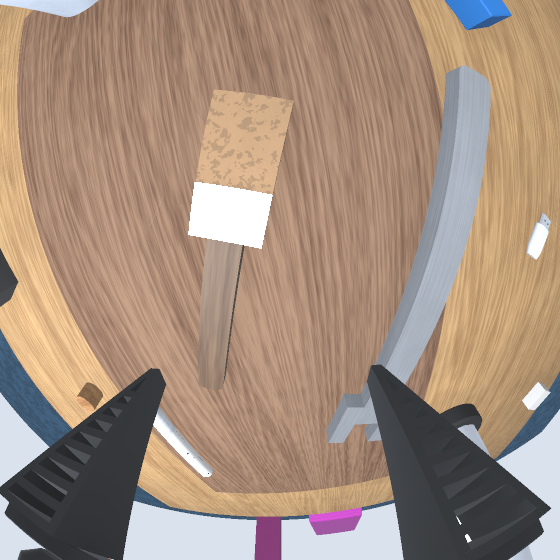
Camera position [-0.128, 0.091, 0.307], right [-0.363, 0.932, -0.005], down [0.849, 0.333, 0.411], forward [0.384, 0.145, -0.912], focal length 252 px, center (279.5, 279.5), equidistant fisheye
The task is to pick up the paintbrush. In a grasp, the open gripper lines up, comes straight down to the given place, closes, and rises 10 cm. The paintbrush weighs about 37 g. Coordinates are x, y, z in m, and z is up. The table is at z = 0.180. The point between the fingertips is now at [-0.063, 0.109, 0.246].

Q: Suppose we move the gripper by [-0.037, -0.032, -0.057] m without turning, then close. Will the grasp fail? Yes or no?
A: No
